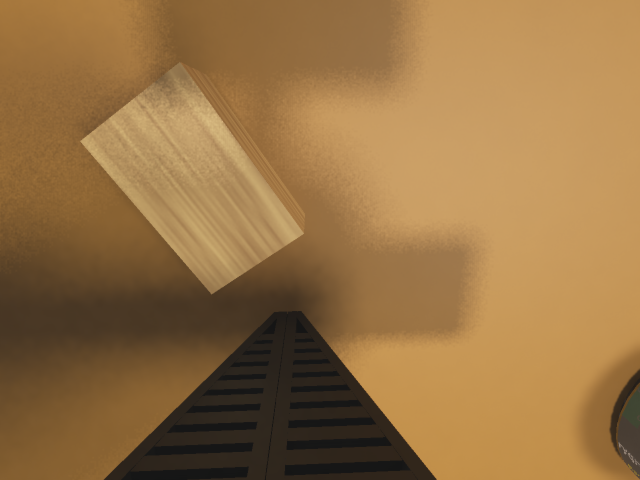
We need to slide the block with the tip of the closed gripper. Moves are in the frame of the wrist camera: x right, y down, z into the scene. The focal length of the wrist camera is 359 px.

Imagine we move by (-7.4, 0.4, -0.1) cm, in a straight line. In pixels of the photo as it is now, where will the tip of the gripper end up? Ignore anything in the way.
(87, 340)

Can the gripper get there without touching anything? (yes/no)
yes

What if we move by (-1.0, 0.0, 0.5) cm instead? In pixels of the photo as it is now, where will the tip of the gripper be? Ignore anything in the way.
(264, 325)

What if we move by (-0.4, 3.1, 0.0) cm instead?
(278, 412)

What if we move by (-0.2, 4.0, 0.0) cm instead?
(283, 437)

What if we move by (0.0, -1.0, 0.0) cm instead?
(288, 301)
